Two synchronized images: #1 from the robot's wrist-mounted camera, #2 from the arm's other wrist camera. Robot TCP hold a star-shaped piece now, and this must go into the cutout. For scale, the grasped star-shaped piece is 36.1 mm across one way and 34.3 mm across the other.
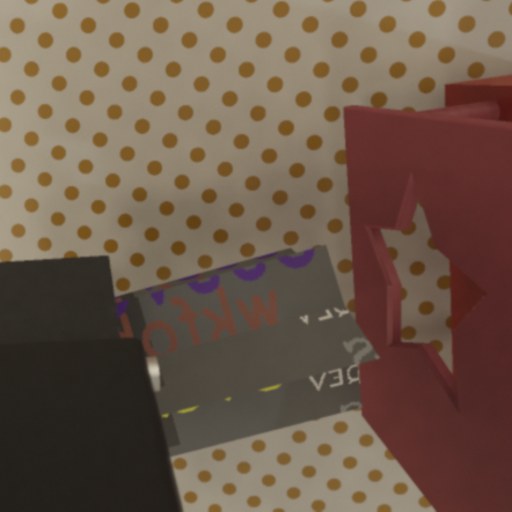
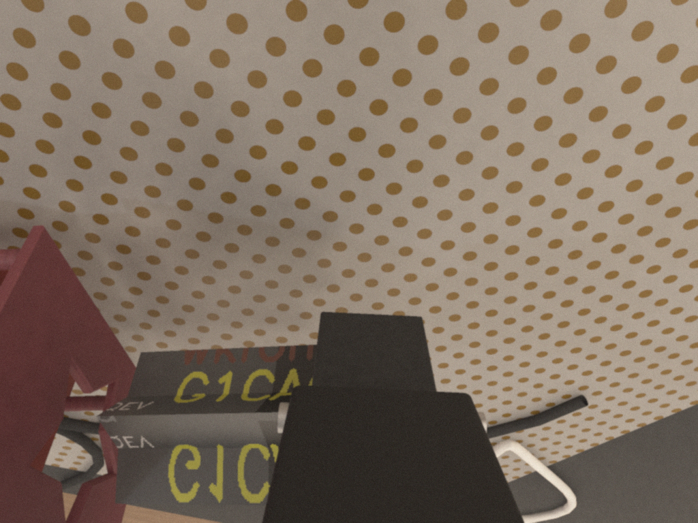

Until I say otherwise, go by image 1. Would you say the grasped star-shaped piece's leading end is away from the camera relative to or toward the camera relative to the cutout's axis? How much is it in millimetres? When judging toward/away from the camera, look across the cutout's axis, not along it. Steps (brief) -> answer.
Image 1: leading end at (330, 317), cutout at (415, 287)
Image 2: leading end at (141, 426), cutout at (85, 441)
Let g be the gap along the axis, d the offset away from image 1's camera, and s the offset downward in image 1
s ≈ 4.0 mm
In image 1 it looks 16.1 mm out along the axis: 0.92 g + 0.4 d - 0.01 s = 16.1
In image 2 it looks -3.2 mm across the axis (down is positive): -1.0 d = -3.2
Solving: g = 16.2 mm, d = 3.2 mm
Answer: Away, 3.2 mm
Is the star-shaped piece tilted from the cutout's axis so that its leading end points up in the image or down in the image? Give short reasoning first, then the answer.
Leading end at (330, 317)
30 mm back along its center line: (190, 354)
If it were straight, that would be at (185, 332)
The difference has a component of 23.0 px down in the image
At about 4.84 px/mm, that's 23.0 / 4.84 = 4.8 mm
Its back end leans asin(4.8 / 30) = 9° that way, so its leading end points up in the image
Answer: Up
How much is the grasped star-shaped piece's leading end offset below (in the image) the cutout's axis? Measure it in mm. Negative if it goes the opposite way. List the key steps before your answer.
Leading end at (330, 317), cutout at (415, 287)
Gap along the axis ≈ 16.2 mm
Pushed straight in, it lands at (413, 308)
Its miss has a component of 20.4 px down in the image
Scale that way ≈ 5.07 px/mm
Offset = 20.4 / 5.07 = 4.0 mm
Answer: 4.0
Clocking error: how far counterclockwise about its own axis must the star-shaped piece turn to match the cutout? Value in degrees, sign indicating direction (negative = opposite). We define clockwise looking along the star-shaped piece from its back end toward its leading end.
18
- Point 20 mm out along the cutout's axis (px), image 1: (312, 298)
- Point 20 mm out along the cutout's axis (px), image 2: (160, 439)
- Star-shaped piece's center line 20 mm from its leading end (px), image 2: (214, 425)
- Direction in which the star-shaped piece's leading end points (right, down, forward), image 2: [-0.98, 0.07, 0.18]
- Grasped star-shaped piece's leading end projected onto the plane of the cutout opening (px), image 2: (79, 428)
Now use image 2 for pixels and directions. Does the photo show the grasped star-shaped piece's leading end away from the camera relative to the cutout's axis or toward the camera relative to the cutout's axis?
Toward
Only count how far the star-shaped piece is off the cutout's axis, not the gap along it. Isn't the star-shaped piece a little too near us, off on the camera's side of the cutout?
Yes
